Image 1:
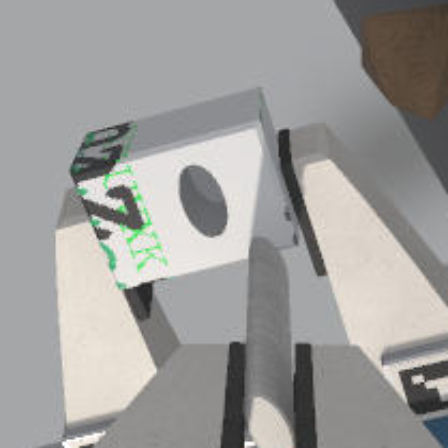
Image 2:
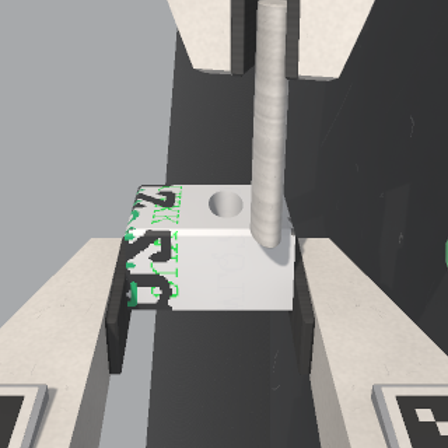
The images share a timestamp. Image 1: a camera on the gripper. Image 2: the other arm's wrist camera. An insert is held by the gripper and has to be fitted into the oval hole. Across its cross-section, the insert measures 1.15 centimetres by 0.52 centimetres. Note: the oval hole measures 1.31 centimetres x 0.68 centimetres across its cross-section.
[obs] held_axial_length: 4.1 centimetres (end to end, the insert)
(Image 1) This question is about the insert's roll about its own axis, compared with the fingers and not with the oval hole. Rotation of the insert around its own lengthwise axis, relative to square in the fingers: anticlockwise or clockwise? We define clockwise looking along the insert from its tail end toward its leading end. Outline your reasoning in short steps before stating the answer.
Across its leading end, its midline runs from (254, 270) to (284, 259)
Square in the fingers, that would run from (253, 264) to (285, 265)
So it's rolled about 22° anticlockwise
=> anticlockwise
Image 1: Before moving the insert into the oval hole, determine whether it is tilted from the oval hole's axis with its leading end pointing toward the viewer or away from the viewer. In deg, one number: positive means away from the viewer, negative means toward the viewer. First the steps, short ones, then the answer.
If it were straight, the insert would be seen about 30° from end-on
It's seen about 30° from end-on
Its tail end leans 30 - 30 = 0°
=> 0
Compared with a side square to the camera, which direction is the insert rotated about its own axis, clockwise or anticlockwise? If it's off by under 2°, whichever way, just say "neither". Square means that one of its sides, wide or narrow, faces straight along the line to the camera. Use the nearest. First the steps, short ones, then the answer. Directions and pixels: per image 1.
Across its leading end, its midline runs from (254, 270) to (284, 259)
Square to the camera, that would run from (253, 265) to (285, 264)
So it's rolled about 21° anticlockwise
=> anticlockwise
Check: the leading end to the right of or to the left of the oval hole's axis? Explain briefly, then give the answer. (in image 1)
Leading end at (269, 264), oval hole at (203, 201)
Gap along the axis ≈ 0.2 mm
Pushed straight in, it lands at (269, 264)
Its miss has a component of 71.0 px to the right
Scale that way ≈ 6.33 px/mm
Offset = 71.0 / 6.33 = 11.2 mm
=> right
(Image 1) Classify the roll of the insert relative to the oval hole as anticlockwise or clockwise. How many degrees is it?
5° anticlockwise
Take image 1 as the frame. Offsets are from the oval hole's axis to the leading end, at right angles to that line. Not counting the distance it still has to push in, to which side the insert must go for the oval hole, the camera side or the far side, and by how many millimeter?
To the camera side, 10.3 mm.
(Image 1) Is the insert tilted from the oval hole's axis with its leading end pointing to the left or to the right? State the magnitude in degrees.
1° left
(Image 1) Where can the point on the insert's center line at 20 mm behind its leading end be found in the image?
(269, 334)
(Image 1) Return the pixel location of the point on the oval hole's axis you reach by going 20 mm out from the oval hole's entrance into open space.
(192, 265)
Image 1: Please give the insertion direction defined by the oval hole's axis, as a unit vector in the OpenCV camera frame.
[-0.01, -0.40, 0.92]
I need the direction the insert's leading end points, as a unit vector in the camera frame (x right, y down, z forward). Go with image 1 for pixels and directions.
[-0.02, -0.40, 0.92]
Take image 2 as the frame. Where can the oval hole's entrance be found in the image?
(225, 203)
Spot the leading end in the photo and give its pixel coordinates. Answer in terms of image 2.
(265, 234)
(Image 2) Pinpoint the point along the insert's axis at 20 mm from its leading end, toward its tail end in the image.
(269, 125)
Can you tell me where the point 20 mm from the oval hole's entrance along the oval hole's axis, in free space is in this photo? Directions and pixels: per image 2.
(226, 105)
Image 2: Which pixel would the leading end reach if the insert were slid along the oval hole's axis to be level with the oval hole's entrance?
(265, 235)
